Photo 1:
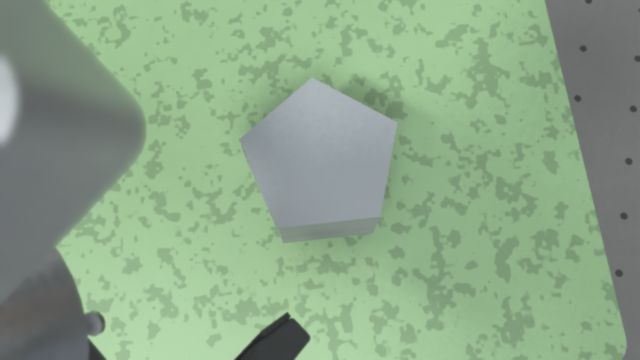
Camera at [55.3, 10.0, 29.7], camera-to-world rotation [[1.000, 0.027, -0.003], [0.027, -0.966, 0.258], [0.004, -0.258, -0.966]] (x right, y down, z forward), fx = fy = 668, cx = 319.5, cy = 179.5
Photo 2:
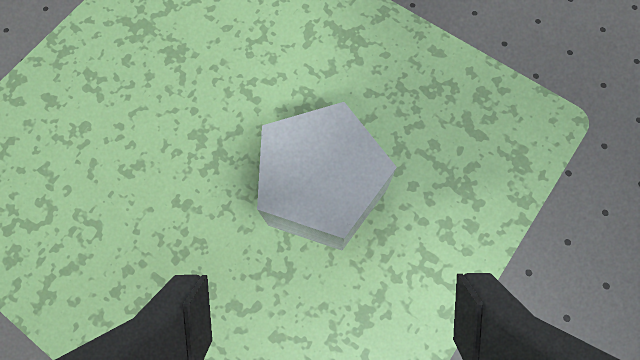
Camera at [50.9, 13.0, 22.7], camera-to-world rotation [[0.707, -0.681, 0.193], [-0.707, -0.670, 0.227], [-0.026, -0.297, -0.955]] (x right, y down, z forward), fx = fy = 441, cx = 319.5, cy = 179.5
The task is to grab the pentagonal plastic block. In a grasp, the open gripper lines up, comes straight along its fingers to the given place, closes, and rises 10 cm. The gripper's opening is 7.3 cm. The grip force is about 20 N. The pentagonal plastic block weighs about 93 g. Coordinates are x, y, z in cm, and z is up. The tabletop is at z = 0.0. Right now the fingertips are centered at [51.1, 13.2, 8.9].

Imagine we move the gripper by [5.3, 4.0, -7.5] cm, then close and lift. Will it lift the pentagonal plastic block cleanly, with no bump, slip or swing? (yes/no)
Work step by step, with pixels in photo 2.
Open fingertips: [276, 175] and [421, 173]
Their height above the table: 1.5 cm
Way in: a finger hits the pentagonal plastic block at [265, 212].
Answer: no
